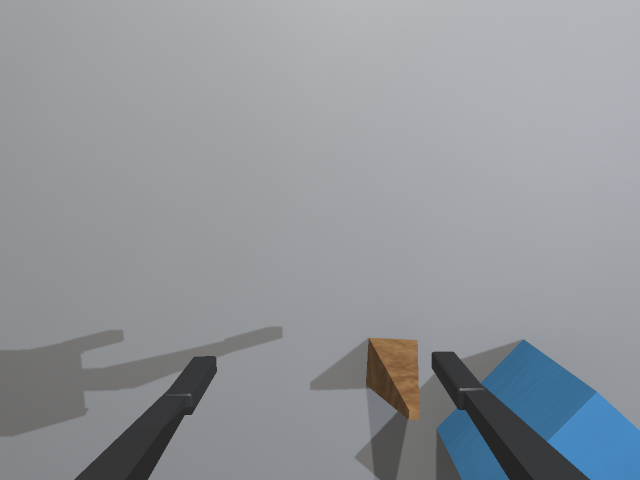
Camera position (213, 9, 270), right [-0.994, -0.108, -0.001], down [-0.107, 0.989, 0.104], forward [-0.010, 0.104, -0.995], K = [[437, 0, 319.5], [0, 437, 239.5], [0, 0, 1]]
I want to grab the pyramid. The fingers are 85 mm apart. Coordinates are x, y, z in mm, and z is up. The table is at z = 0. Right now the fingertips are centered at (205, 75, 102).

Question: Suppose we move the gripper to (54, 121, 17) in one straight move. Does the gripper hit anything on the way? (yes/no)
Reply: yes

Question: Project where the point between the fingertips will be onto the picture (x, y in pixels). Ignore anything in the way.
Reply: (561, 407)

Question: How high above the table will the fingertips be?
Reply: 17 mm
